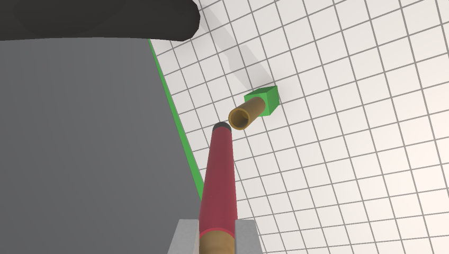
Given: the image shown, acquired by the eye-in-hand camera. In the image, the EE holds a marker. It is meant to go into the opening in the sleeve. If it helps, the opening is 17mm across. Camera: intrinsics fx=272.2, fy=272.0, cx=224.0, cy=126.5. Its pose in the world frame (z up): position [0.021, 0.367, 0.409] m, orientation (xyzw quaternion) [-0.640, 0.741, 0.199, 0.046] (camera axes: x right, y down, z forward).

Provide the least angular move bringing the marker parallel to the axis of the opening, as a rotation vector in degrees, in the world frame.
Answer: [-18, 6, 0]
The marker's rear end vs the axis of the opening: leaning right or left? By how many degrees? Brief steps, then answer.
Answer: Leading end at [222, 130]
50 mm back along its center line: [220, 154]
If it were straight, that would be at [195, 150]
The difference has a component of 24.0 px right
At about 1.51 px/mm, that's 24.0 / 1.51 = 15.9 mm
Its rear end leans asin(15.9 / 50) = 19° that way, so its leading end points left
So: Right, 19 deg
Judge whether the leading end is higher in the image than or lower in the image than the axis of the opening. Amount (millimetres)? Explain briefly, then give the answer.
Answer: Leading end at [222, 130], opening at [238, 119]
Gap along the axis ≈ 45.6 mm
Pushed straight in, it lands at [237, 118]
Its miss has a component of 0.5 px up in the image
Scale that way ≈ 1.03 px/mm
Offset = 0.5 / 1.03 = 0.5 mm
So: Higher, 0.5 mm
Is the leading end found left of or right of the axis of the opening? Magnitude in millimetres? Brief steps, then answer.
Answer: Leading end at [222, 130], opening at [238, 119]
Gap along the axis ≈ 45.6 mm
Pushed straight in, it lands at [237, 118]
Its miss has a component of 1.0 px left
Scale that way ≈ 1.02 px/mm
Offset = 1.0 / 1.02 = 1.0 mm
So: Left, 1.0 mm
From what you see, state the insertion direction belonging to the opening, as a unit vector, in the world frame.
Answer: [0.00, 0.00, -1.00]
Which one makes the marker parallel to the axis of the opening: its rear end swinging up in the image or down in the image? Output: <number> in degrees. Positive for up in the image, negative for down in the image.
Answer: 2
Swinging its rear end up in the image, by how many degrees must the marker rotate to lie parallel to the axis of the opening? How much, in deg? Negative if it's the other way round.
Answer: 2
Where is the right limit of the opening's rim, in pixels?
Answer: [247, 119]
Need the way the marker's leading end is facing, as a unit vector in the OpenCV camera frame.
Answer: [0.00, -0.28, 0.96]
